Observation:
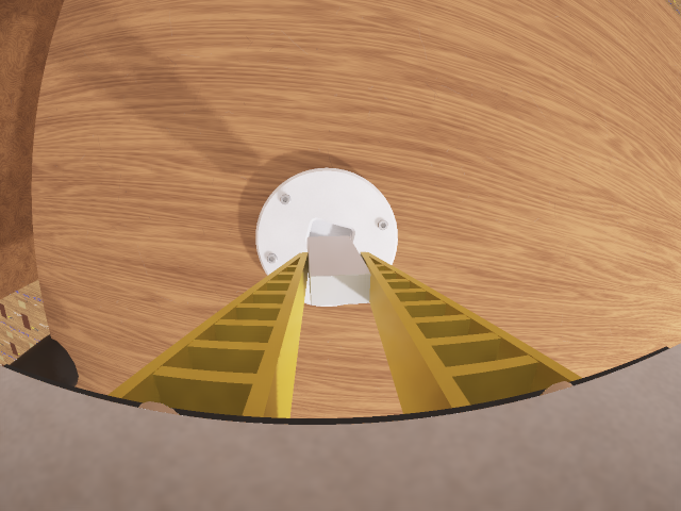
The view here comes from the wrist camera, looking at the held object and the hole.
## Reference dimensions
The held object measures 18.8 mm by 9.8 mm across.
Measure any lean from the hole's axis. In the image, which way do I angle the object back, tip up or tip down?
Tip down
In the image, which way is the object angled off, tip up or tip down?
Tip up
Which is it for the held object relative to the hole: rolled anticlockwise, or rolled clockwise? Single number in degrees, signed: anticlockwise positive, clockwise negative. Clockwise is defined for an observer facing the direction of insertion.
15
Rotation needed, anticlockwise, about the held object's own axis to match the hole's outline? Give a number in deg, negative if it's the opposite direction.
-15
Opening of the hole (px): (330, 236)
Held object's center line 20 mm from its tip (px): (332, 261)
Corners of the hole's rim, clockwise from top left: (313, 219), (353, 230), (347, 253), (307, 243)
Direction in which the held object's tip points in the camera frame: [-0.12, -0.30, 0.95]
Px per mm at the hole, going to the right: 1.9
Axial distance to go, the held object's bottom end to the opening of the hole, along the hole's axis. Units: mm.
Unclear from nearly end-on: about 23 to 41 mm. A side view would settle it.
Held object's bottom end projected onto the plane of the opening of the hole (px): (328, 234)
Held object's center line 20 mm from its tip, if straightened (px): (328, 260)
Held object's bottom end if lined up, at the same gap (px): (330, 249)
